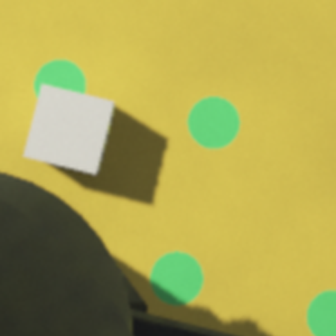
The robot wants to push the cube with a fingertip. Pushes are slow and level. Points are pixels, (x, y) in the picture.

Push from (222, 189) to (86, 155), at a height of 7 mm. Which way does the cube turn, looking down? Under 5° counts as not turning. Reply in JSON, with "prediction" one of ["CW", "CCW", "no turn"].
{"prediction": "CW"}

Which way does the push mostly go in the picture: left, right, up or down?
left
